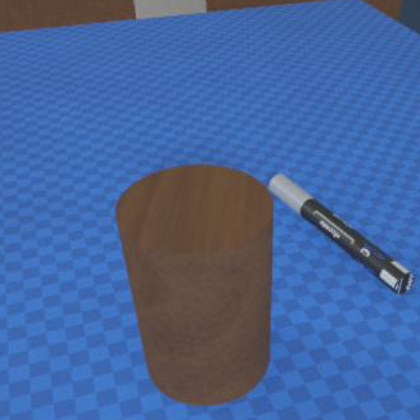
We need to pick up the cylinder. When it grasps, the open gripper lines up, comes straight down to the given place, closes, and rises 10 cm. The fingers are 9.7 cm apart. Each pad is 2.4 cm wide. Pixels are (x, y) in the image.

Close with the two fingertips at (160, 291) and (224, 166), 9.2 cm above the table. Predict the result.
It's held firmly, and lifts cleanly.
